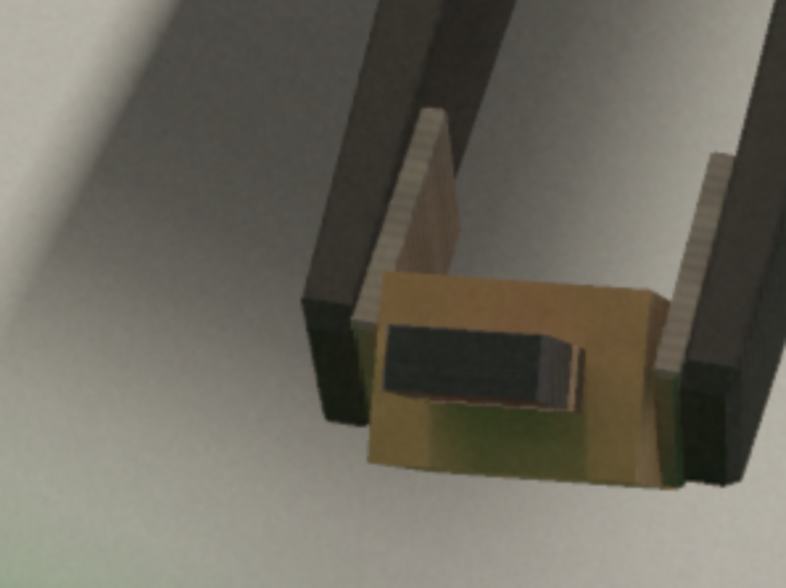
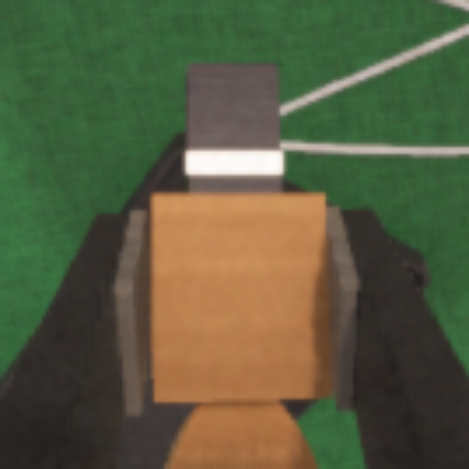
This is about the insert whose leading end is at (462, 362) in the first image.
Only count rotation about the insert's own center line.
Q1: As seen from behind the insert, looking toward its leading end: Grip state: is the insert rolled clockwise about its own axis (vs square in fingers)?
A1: Yes
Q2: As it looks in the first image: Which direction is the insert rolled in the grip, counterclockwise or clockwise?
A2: Counterclockwise
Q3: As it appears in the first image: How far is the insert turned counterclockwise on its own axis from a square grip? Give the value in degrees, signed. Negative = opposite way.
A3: 5
